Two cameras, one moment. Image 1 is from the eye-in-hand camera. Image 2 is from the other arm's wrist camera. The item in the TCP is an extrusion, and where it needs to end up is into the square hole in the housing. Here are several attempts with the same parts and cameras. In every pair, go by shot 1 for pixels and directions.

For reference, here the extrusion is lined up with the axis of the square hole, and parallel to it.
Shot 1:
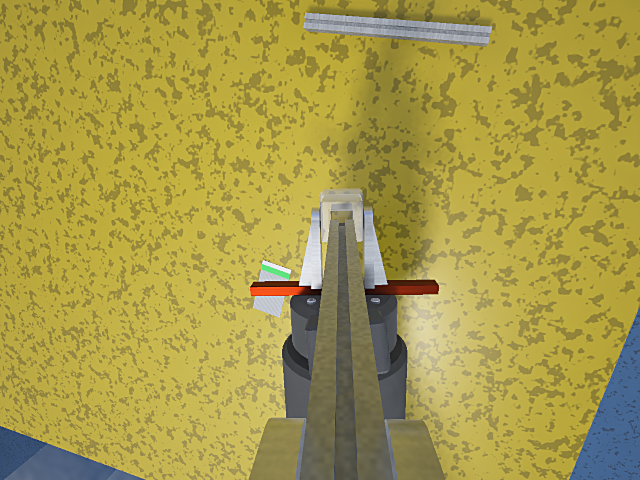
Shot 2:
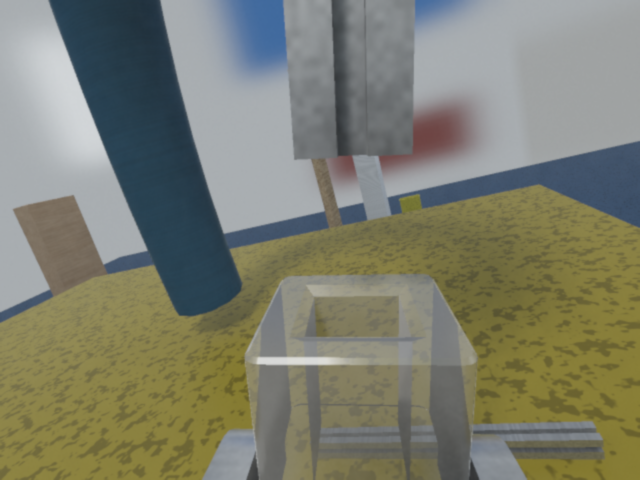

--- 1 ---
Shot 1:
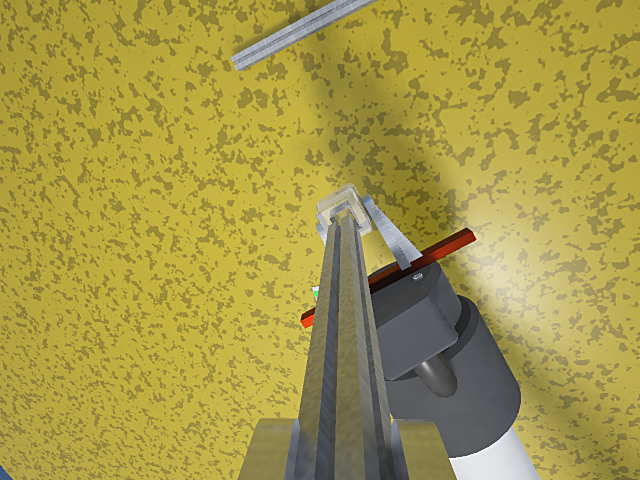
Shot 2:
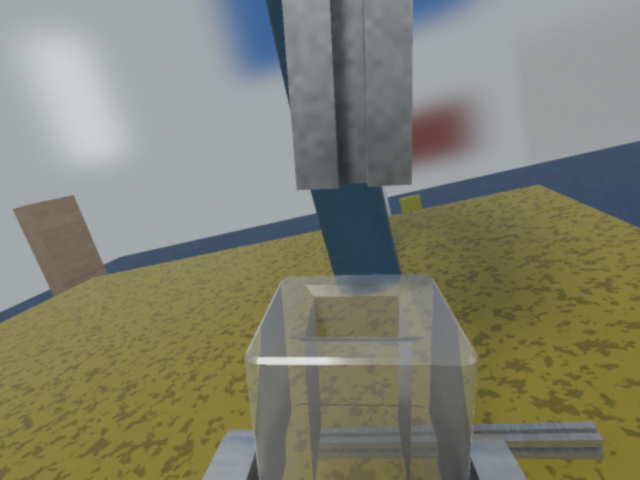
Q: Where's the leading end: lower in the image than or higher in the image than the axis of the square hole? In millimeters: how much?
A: higher, 0.2 mm
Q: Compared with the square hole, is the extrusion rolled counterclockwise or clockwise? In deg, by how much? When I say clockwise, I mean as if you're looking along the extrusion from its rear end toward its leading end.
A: 0 degrees
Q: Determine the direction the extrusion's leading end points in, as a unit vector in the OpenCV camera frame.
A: [0.06, -0.28, 0.96]
